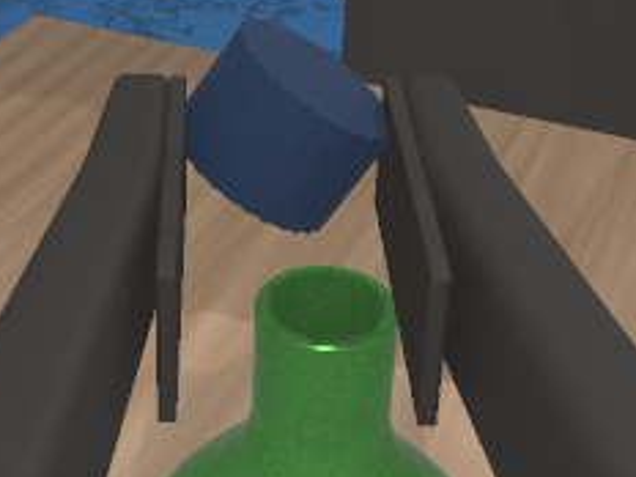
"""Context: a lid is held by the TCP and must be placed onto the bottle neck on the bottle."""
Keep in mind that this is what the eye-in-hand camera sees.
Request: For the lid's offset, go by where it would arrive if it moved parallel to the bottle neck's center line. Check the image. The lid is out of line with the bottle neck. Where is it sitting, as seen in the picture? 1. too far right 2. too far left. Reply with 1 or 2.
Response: 2
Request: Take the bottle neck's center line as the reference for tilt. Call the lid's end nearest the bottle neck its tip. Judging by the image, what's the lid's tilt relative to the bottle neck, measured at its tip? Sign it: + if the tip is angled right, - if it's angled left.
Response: -32°
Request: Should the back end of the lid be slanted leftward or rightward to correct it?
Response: It should be slanted leftward.
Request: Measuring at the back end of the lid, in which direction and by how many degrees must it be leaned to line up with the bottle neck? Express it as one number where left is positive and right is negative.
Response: +32°
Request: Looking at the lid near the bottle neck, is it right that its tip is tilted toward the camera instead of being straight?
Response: Yes
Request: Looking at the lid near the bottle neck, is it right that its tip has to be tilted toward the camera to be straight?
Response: No
